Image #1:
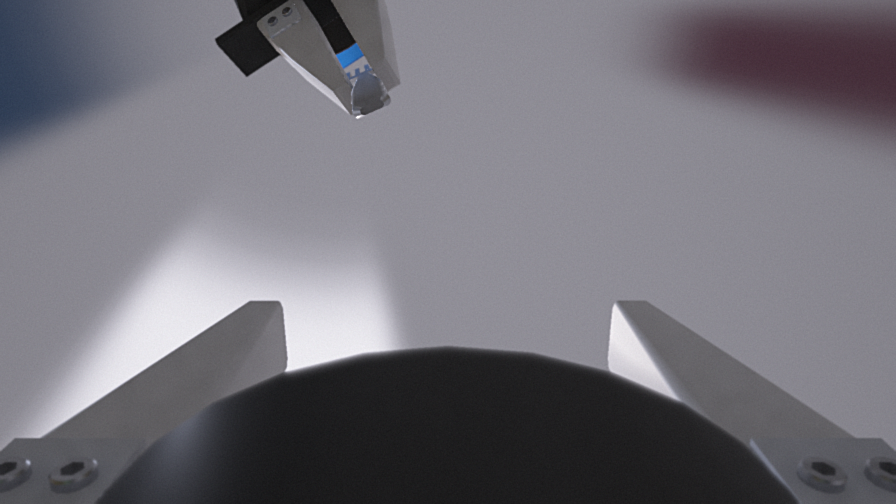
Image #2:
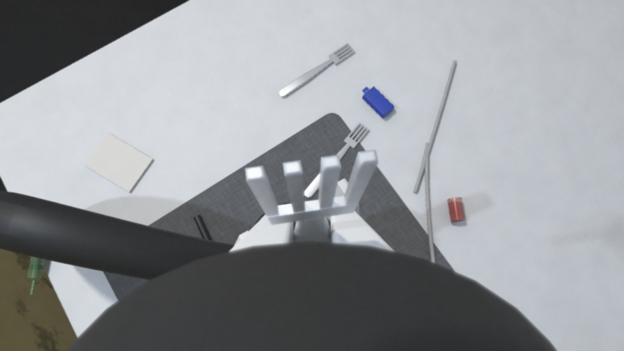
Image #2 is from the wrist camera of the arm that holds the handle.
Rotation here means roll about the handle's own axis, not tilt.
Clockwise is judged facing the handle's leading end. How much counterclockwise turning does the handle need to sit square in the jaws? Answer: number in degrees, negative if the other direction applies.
9
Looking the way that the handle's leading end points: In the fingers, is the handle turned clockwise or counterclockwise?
Counterclockwise
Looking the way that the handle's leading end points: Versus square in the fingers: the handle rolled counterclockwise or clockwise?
Counterclockwise
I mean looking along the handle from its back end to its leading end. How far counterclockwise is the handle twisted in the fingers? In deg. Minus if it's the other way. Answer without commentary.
9
